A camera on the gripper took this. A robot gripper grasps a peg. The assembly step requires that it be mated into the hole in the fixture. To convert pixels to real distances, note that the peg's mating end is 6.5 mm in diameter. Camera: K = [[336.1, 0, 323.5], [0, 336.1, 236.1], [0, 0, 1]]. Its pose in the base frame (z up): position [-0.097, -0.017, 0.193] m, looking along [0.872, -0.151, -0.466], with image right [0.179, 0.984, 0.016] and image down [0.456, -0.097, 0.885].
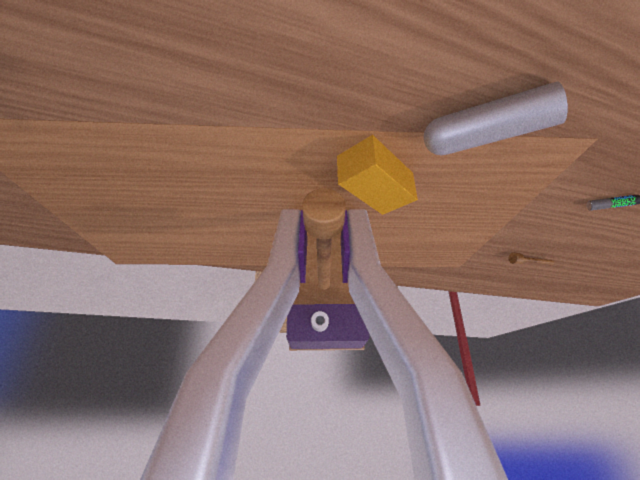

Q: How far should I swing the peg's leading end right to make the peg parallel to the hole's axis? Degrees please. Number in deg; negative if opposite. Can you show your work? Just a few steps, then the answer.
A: Leading end at (324, 283)
50 mm back along its center line: (324, 231)
If it were straight, that would be at (326, 241)
The difference has a component of 2.5 px left
At about 2.46 px/mm, that's 2.5 / 2.46 = 1.0 mm
Its back end leans asin(1.0 / 50) = 1° that way, so its leading end points right
So: -1
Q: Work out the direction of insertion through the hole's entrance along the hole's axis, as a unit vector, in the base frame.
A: [0.98, -0.20, 0.00]
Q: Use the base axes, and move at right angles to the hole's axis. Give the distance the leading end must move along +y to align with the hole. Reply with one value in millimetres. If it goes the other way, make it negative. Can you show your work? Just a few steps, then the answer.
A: Move right ≈ -1.3 mm, along [0.20, 0.98, 0.02]
Move down in the image ≈ -2.3 mm, along [0.00, -0.02, 1.00]
y: -1.3 × 0.98 + -2.3 × -0.02 = -1.2 mm
So: -1.2
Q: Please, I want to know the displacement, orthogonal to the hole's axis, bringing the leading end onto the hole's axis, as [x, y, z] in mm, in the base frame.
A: [-0.3, -1.2, -2.4]
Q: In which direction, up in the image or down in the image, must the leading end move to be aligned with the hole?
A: up
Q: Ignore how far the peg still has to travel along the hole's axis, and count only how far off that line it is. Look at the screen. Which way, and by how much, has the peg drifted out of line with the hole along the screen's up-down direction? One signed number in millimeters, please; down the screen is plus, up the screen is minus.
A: +2.3 mm
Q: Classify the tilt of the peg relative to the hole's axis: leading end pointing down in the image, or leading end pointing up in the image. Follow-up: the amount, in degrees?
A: down, 5°
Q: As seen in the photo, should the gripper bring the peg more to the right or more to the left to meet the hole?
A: It should bring it more to the left.
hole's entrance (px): (320, 320)
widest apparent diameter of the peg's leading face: 12 px
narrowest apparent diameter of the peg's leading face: 11 px
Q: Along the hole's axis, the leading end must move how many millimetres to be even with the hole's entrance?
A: Can't tell exactly from nearly end-on: about 81 to 109 mm. A side view would settle it.
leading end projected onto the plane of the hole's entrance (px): (321, 323)
